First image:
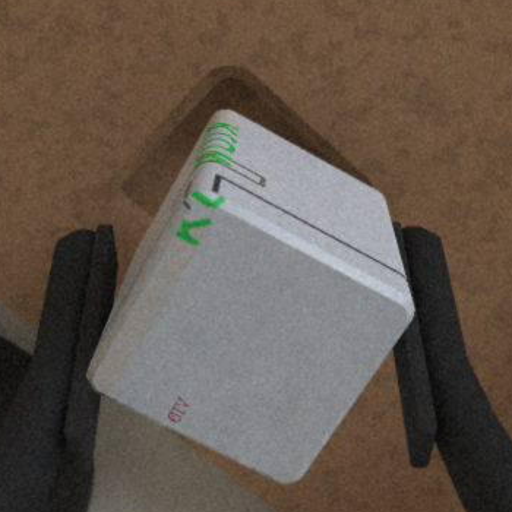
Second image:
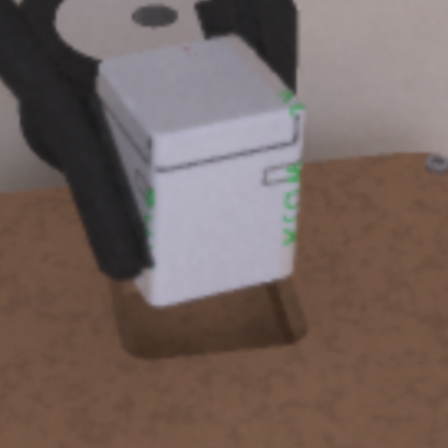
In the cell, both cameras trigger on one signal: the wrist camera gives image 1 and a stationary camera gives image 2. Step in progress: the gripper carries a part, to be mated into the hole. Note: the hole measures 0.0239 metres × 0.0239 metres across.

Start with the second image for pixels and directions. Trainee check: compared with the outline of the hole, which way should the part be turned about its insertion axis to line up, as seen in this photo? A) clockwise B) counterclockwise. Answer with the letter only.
A
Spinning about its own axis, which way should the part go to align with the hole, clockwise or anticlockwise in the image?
It should go clockwise.
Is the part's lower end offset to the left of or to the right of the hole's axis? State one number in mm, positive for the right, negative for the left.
-1.4
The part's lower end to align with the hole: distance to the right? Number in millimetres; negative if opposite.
1.4
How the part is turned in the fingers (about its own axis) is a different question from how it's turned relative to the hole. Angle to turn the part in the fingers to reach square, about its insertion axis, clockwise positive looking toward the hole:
-30°
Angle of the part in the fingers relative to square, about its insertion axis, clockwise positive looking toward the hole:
+30°
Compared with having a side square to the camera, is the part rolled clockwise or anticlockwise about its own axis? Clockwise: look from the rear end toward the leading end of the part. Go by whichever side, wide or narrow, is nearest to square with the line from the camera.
Anticlockwise
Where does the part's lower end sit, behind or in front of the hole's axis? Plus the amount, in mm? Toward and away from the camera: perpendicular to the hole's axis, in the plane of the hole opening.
In front, 2.7 mm
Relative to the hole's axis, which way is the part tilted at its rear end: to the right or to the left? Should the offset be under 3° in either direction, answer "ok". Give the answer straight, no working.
ok
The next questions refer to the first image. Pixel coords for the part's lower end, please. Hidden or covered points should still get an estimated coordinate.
[258, 230]
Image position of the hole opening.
[235, 202]
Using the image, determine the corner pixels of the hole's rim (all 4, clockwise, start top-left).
[229, 73], [367, 198], [240, 318], [103, 206]
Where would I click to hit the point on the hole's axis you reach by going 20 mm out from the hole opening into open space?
[229, 270]
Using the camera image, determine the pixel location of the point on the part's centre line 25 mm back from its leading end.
[248, 329]
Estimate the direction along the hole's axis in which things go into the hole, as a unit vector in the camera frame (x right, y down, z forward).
[0.00, -0.37, 0.93]
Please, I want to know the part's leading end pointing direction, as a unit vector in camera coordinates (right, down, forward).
[0.03, -0.34, 0.94]
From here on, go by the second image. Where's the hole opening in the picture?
[203, 293]
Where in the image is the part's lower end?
[193, 250]
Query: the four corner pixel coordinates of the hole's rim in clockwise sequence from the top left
[115, 254], [263, 239], [297, 335], [136, 352]
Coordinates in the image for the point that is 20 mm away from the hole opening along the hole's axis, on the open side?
[202, 184]
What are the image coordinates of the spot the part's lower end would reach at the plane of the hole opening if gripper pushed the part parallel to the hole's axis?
[193, 304]
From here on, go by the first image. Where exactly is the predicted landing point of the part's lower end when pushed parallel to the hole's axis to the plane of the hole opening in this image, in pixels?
[258, 198]
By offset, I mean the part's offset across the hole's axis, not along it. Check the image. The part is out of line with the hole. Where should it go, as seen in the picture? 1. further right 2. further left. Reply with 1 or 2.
2
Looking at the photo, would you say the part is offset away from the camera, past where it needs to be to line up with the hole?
No
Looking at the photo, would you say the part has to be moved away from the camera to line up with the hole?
Yes
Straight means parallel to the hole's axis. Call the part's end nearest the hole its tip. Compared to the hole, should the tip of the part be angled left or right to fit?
Left.
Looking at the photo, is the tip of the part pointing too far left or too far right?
It's pointing too far right.
